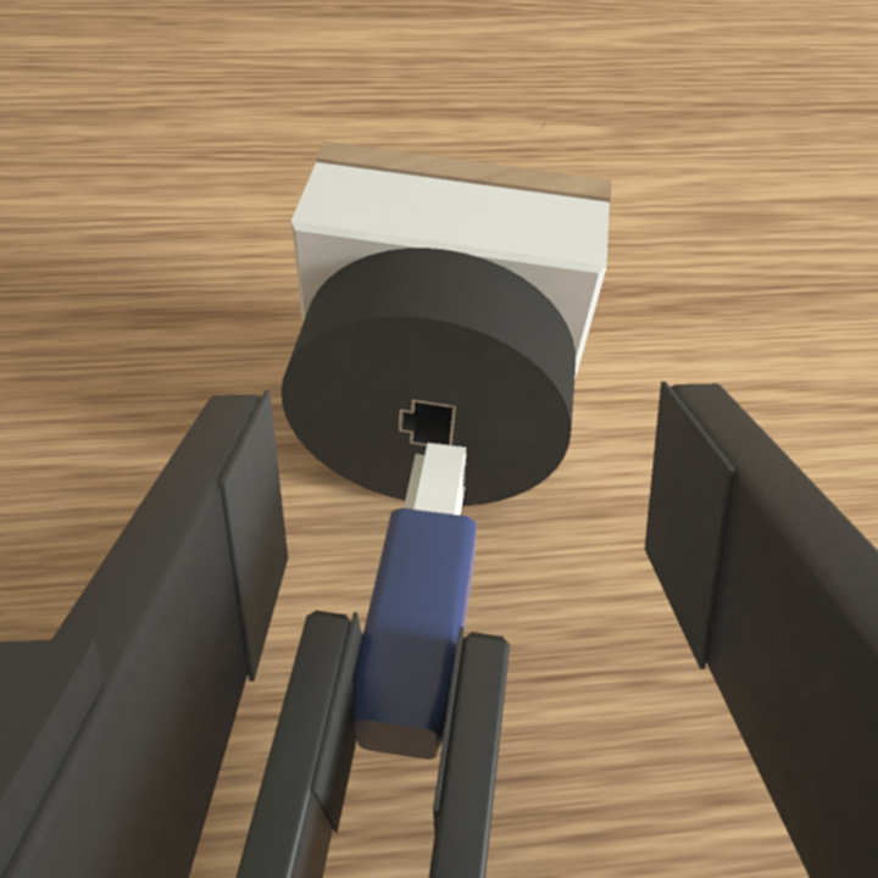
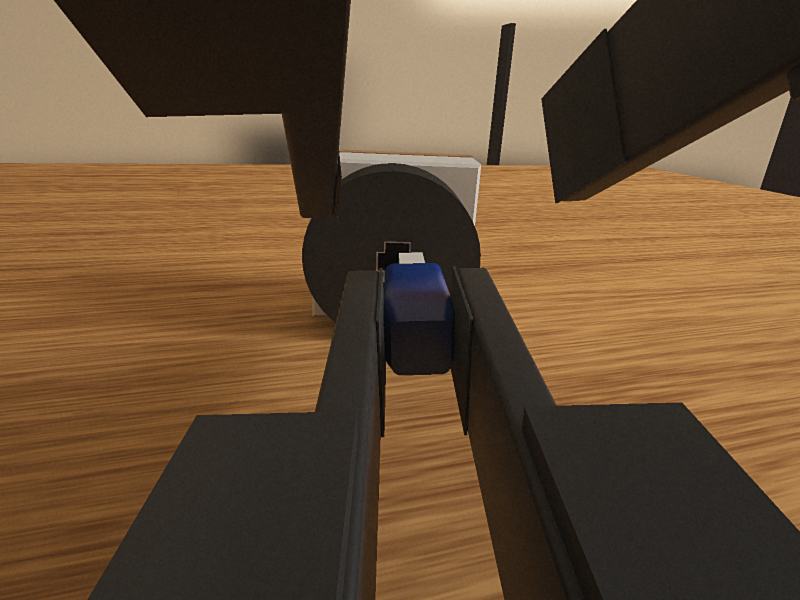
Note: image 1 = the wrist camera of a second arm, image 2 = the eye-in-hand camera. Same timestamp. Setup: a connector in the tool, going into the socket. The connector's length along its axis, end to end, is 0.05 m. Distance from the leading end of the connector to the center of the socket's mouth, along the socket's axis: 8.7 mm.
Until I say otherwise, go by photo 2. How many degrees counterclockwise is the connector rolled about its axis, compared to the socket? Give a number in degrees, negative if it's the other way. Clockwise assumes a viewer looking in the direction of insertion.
3
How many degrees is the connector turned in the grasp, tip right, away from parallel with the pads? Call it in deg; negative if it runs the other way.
0
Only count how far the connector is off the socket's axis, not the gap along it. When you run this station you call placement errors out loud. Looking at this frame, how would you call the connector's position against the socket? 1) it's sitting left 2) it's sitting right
2
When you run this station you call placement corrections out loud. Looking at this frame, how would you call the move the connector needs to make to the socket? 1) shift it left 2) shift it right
1
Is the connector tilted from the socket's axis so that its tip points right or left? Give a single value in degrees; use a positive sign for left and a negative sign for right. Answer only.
0
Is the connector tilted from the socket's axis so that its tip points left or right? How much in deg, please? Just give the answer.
0°
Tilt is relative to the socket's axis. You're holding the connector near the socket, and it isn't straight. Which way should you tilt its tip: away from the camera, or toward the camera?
toward
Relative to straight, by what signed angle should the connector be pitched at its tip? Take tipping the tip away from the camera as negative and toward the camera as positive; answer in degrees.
+3°
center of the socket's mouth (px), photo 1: (432, 425)
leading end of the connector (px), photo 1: (446, 465)
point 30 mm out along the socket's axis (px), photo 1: (403, 566)
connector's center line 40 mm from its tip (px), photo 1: (407, 674)
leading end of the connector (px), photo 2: (410, 272)
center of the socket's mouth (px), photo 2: (396, 262)
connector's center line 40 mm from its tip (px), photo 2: (418, 327)
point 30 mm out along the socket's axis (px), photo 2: (397, 301)
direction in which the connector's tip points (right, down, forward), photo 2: [-0.02, -0.34, 0.94]
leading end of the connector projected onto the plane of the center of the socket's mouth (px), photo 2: (409, 262)
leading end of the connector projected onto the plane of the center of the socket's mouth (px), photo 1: (453, 428)
